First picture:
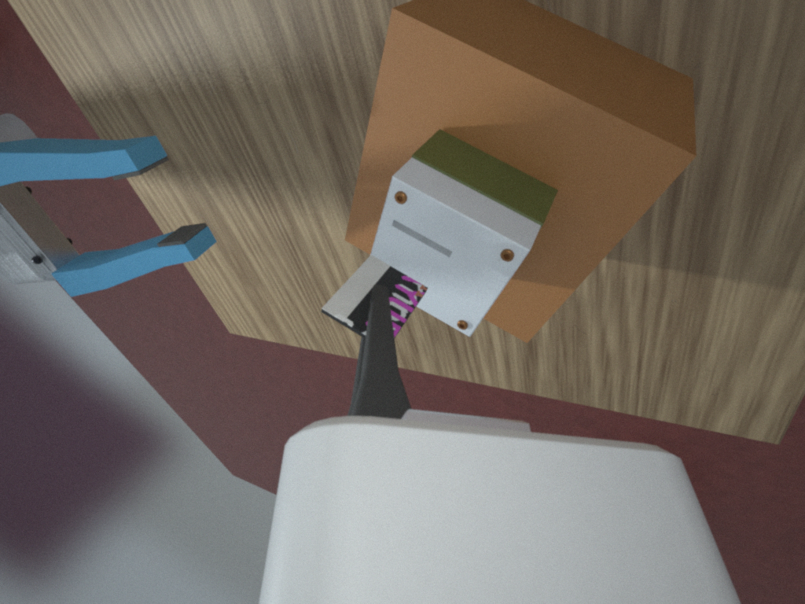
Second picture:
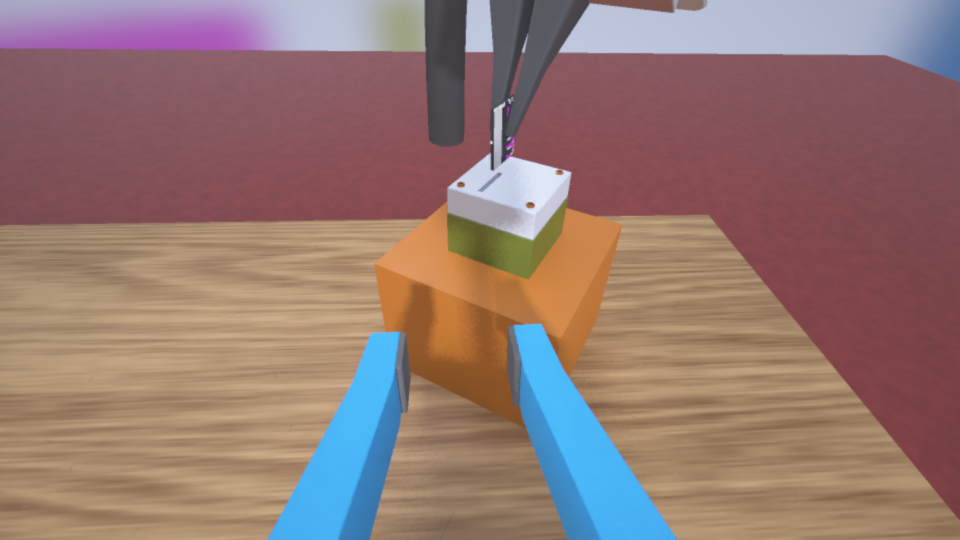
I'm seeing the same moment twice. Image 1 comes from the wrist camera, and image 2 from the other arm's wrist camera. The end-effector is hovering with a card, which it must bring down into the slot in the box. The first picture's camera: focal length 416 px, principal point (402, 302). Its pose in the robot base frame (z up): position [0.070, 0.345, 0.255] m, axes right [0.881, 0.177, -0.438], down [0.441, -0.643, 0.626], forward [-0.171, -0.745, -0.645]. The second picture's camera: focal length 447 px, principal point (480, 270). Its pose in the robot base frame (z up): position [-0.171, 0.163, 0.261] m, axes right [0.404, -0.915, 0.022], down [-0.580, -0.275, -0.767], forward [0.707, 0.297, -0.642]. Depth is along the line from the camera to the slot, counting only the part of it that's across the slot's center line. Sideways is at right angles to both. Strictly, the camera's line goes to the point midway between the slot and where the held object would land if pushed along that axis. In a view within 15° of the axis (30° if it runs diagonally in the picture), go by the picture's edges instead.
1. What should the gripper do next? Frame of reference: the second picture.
Shift the card 6.1 mm left and 3.4 mm away from the camera. Then guide it straight in.
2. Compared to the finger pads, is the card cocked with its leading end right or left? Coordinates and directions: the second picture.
Right
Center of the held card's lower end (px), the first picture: (398, 272)
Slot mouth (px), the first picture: (421, 238)
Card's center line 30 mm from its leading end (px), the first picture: (356, 325)
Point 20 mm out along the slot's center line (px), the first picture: (397, 269)
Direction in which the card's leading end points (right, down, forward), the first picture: [0.44, -0.60, 0.67]
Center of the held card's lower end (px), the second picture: (502, 161)
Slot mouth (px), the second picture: (490, 181)
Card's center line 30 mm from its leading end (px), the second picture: (503, 105)
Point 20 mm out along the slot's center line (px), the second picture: (491, 148)
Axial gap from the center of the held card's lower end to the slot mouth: 14.4 mm
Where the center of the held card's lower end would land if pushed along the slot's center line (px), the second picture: (501, 185)
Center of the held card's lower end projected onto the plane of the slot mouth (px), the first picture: (415, 251)
